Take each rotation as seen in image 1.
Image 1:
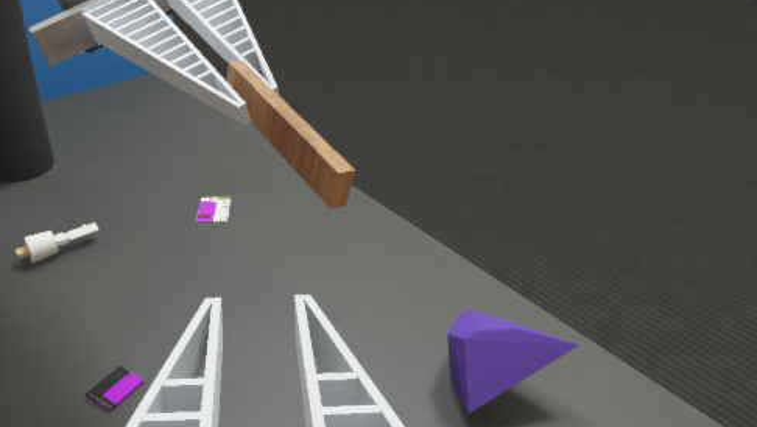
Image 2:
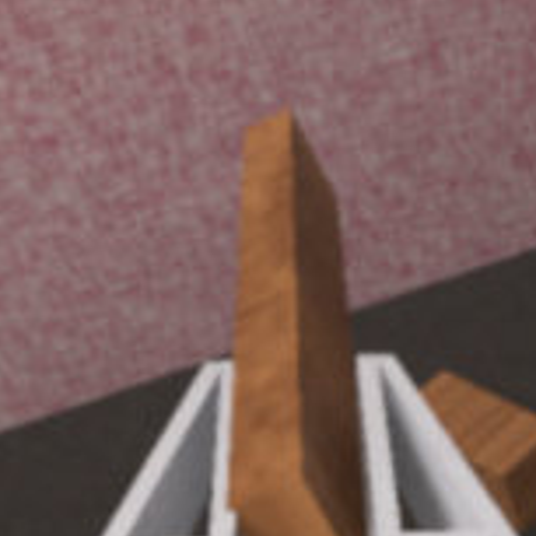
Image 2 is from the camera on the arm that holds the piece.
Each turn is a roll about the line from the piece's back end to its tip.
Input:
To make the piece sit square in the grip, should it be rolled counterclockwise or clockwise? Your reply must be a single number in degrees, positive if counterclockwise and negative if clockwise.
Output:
24
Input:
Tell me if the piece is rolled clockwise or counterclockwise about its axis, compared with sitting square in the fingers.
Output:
Clockwise
